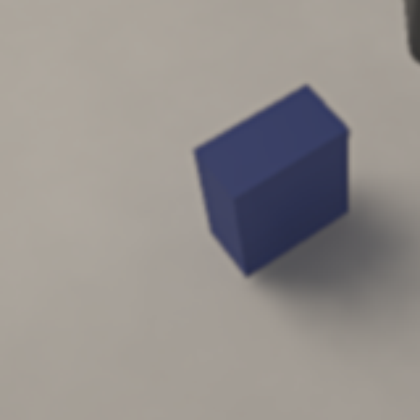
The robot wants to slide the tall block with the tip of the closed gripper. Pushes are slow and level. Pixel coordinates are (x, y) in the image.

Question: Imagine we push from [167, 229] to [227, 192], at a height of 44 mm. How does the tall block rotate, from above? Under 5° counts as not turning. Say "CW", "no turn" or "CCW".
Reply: no turn
